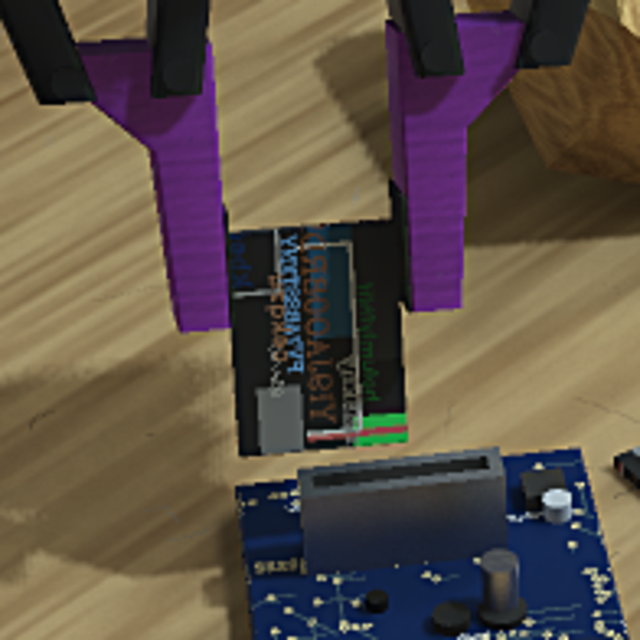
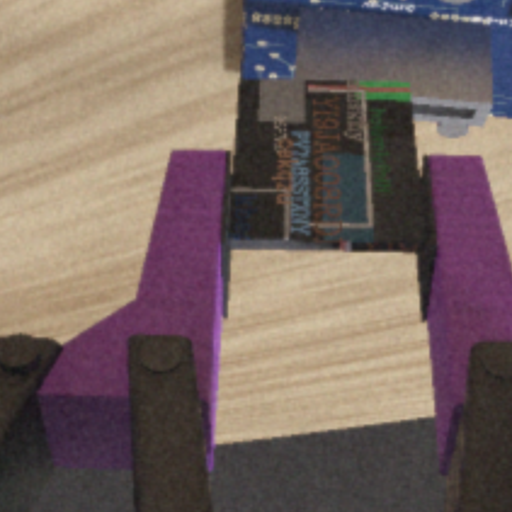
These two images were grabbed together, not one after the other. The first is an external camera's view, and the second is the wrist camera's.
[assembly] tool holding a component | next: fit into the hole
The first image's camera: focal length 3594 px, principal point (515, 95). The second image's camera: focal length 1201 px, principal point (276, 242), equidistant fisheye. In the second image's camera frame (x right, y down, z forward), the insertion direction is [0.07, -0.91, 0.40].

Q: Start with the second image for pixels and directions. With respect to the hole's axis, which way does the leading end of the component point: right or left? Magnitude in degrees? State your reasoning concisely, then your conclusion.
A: Leading end at (324, 84)
30 mm back along its center line: (327, 234)
If it were straight, that would be at (312, 282)
The difference has a component of 14.5 px right
At about 7.93 px/mm, that's 14.5 / 7.93 = 1.8 mm
Its tail end leans asin(1.8 / 30) = 3° that way, so its leading end points left
=> 3 degrees left

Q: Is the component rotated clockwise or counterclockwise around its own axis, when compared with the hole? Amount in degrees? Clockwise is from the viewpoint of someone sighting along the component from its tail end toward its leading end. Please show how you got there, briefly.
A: Across its leading end, its midline runs from (238, 83) to (409, 87)
Matched to the hole, that would run from (239, 79) to (408, 90)
So it's rolled about 3° counterclockwise
=> 3 degrees counterclockwise

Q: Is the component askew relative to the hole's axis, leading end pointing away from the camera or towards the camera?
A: away

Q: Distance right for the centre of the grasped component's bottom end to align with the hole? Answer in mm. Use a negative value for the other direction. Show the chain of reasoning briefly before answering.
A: Leading end at (324, 84), hole at (391, 106)
Gap along the axis ≈ 1.0 mm
Pushed straight in, it lands at (324, 78)
Its miss has a component of 67.9 px left
Scale that way ≈ 6.96 px/mm
Offset = 67.9 / 6.96 = 9.8 mm
=> 9.8

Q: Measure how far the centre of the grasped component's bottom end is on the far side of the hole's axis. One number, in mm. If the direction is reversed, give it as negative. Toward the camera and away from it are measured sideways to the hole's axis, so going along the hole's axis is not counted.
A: -6.9

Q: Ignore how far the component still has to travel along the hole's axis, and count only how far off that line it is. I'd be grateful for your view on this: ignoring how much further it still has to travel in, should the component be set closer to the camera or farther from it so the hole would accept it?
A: farther
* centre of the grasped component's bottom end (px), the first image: (323, 448)
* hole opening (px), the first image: (400, 472)
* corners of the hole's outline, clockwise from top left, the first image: (311, 475), (486, 456), (489, 468), (313, 488)
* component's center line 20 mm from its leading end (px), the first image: (315, 310)
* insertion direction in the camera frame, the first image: [0.03, 0.86, 0.51]
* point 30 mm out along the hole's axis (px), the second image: (384, 298)
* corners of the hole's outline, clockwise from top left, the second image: (307, 94), (476, 109), (473, 119), (305, 104)
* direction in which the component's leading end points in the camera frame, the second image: [0.02, -0.71, 0.71]
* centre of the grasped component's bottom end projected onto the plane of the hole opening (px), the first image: (323, 454)
